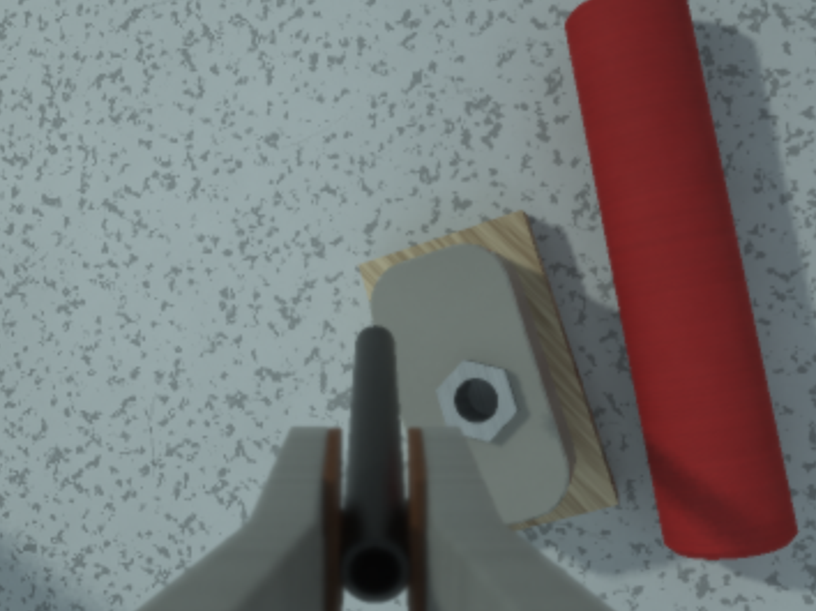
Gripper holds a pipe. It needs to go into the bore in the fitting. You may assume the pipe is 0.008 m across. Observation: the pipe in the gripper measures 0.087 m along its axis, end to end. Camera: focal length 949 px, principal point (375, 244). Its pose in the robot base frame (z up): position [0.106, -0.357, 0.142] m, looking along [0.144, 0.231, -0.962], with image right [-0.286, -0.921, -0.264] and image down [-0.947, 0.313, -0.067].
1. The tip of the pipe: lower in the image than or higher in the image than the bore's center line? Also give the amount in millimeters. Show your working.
Leading end at (375, 344), bore at (476, 400)
Gap along the axis ≈ 36.6 mm
Pushed straight in, it lands at (415, 339)
Its miss has a component of 60.2 px toward the top of the picture
Scale that way ≈ 4.3 px/mm
Offset = 60.2 / 4.3 = 14.0 mm
Answer: 14.0 mm higher

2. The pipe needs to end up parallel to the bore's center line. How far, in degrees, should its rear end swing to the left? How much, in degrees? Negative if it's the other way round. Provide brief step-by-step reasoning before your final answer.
Leading end at (375, 344)
50 mm back along its center line: (375, 442)
If it were straight, that would be at (286, 356)
The difference has a component of 82.2 px to the right
At about 6.43 px/mm, that's 82.2 / 6.43 = 12.8 mm
Its rear end leans asin(12.8 / 50) = 15° that way, so its leading end points to the left
Answer: 15

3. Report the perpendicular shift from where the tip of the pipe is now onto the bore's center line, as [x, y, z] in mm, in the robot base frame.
[-17.6, -9.4, 0.0]

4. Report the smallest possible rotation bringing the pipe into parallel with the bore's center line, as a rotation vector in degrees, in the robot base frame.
[-10, 18, 0]

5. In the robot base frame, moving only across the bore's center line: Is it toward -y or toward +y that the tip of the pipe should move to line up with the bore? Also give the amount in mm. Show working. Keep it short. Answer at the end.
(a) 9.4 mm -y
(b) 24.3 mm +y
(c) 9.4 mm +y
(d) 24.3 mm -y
Move to the right ≈ 14.2 mm, along [-0.30, -0.96, 0.00]
Move toward the bottom of the picture ≈ 14.0 mm, along [-0.96, 0.30, 0.00]
y: 14.2 × -0.96 + 14.0 × 0.3 = -9.4 mm
Answer: a

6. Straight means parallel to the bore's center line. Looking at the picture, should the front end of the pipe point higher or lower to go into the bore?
lower

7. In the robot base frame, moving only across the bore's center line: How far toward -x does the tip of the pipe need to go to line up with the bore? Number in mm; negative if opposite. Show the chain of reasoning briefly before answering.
Move to the right ≈ 14.2 mm, along [-0.30, -0.96, 0.00]
Move toward the bottom of the picture ≈ 14.0 mm, along [-0.96, 0.30, 0.00]
x: 14.2 × -0.3 + 14.0 × -0.96 = -17.7 mm
Answer: 17.7

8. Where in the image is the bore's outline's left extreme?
(454, 400)

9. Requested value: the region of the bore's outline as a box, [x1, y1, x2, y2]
[454, 378, 498, 423]

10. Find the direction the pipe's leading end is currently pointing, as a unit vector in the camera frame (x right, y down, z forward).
[0.00, -0.18, 0.98]

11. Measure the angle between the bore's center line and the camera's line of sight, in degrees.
11

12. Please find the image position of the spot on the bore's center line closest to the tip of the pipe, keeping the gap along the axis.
(445, 417)
